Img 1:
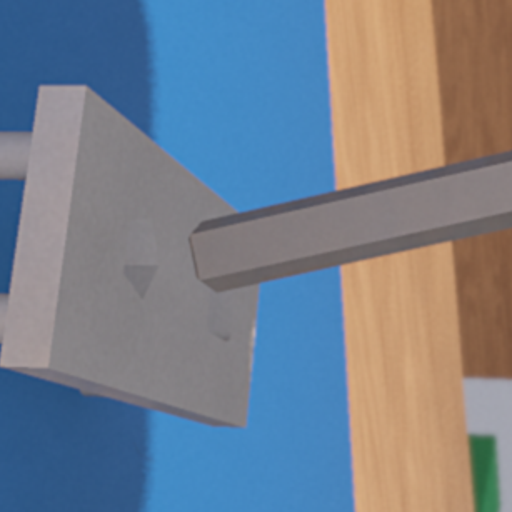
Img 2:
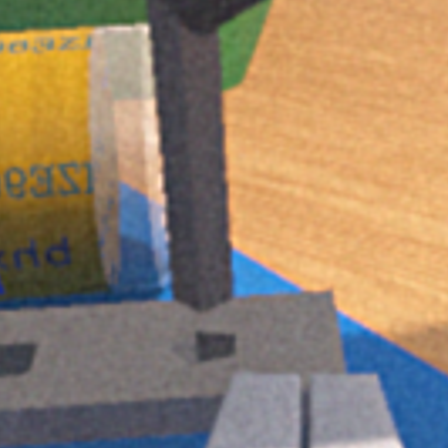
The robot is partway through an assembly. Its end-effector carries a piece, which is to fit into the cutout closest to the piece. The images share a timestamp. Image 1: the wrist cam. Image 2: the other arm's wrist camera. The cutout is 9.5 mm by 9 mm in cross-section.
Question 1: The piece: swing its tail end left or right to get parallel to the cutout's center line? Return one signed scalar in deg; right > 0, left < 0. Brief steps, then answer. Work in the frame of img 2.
Leading end at [204, 295]
30 mm back along its center line: [189, 93]
If it were straight, that would be at [186, 72]
The difference has a component of 1.2 px right
At about 8.37 px/mm, that's 1.2 / 8.37 = 0.1 mm
Its tail end leans asin(0.1 / 30) = 0° that way
Final answer: 0
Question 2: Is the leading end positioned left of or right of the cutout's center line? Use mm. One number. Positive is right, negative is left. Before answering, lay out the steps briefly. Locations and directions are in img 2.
Leading end at [204, 295], cutout at [205, 346]
Gap along the axis ≈ 7.1 mm
Pushed straight in, it lands at [208, 345]
Its miss has a component of 3.2 px right
Scale that way ≈ 7.75 px/mm
Offset = 3.2 / 7.75 = 0.4 mm
Final answer: 0.4
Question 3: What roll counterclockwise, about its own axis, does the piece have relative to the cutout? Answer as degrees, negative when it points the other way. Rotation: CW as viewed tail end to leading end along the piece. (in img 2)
14
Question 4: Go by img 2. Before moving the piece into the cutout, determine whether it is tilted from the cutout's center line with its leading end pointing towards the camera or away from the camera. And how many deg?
away, 13°
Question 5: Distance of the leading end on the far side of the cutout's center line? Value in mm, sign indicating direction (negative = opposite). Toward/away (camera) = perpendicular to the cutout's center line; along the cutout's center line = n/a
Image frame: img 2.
0.2
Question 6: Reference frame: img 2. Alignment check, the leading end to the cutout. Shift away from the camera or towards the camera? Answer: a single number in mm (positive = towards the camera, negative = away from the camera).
0.2
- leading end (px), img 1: [201, 257]
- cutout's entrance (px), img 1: [141, 255]
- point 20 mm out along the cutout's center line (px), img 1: [317, 258]
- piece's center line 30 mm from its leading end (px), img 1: [468, 197]
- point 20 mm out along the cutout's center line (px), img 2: [193, 203]
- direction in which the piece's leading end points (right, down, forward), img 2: [0.02, 0.88, 0.48]
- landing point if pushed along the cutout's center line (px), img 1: [140, 256]
